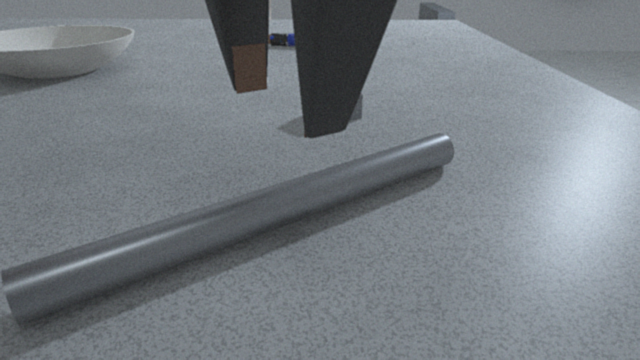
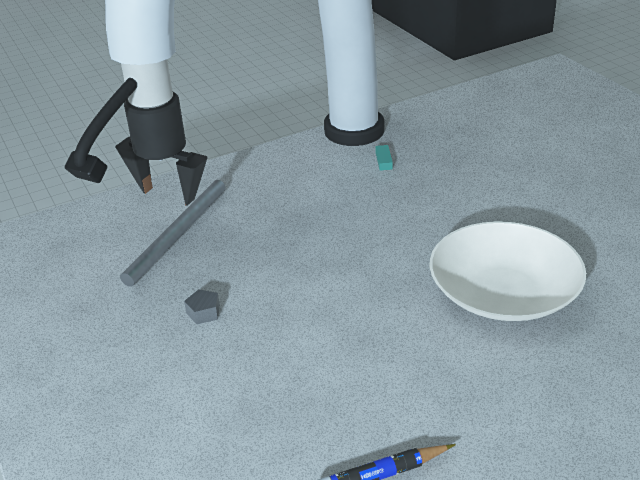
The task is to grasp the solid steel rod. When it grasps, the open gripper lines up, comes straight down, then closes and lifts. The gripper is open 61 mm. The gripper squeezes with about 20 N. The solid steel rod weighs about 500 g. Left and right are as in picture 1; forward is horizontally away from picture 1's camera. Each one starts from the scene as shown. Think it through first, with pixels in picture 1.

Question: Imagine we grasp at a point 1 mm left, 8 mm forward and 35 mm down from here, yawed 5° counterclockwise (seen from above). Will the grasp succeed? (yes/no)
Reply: Open fingertips: [253, 155] and [326, 205]
Their height above the table: 22 mm
Way in: clear.
Between the pads: nothing. They close 2 mm short of it.
Answer: no

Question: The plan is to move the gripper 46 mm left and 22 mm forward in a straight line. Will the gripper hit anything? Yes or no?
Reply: Path of the gripper's tip: [282, 109] to [183, 93]
Height above the table: 56 mm to 56 mm
Nothing is in the way.
Answer: No
